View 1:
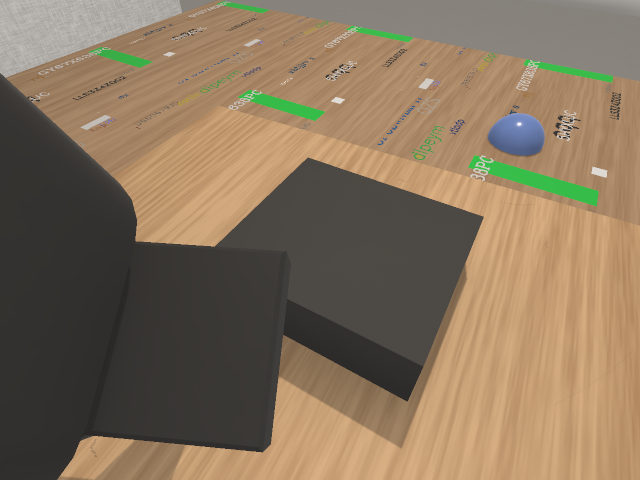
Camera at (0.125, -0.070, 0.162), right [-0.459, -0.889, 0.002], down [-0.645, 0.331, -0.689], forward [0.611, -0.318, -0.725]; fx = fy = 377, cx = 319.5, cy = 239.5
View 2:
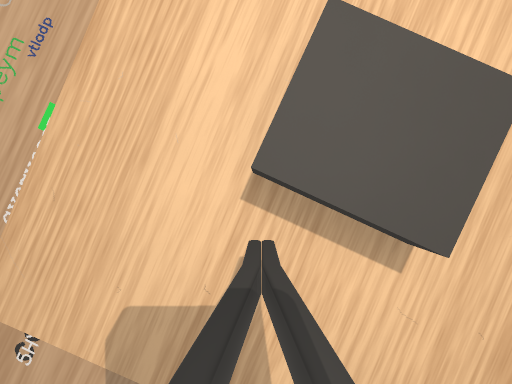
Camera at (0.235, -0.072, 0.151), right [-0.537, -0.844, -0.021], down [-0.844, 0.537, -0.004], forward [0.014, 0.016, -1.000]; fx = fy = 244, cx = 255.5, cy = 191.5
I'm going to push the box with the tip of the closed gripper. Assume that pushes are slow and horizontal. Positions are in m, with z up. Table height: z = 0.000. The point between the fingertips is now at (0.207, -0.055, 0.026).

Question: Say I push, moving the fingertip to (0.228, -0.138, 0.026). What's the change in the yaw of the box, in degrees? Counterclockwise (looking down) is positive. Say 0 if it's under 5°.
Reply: 0
